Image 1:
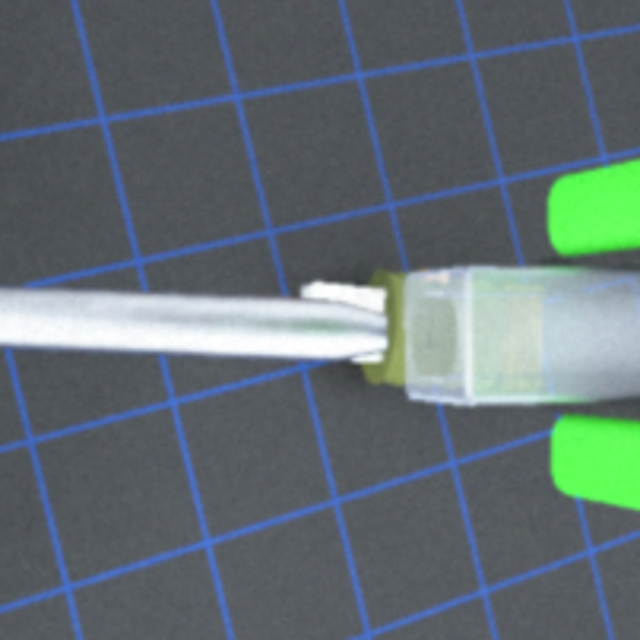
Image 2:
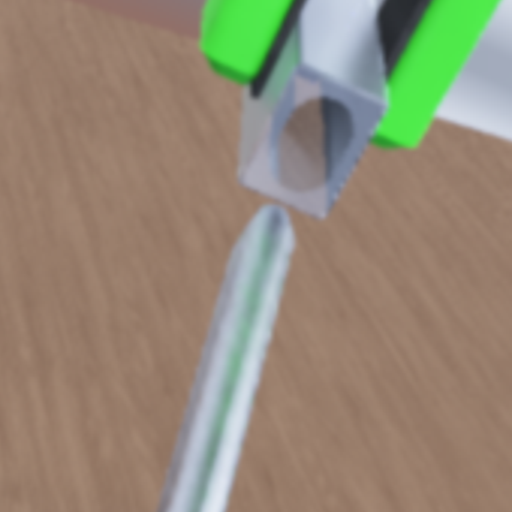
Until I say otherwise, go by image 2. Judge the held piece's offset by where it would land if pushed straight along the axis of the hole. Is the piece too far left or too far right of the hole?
left

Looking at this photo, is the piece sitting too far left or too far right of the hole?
It's sitting too far left.

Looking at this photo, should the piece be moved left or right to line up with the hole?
It should be moved right.

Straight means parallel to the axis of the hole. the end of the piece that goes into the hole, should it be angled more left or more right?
left

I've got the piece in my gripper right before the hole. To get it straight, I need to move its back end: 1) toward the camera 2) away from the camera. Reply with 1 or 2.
1

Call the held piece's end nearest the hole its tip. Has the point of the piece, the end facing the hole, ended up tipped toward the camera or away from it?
Toward the camera

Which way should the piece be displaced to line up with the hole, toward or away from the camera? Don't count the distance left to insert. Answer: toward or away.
toward

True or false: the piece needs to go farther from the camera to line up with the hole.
False

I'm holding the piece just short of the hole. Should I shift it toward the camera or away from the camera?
I should shift it toward the camera.
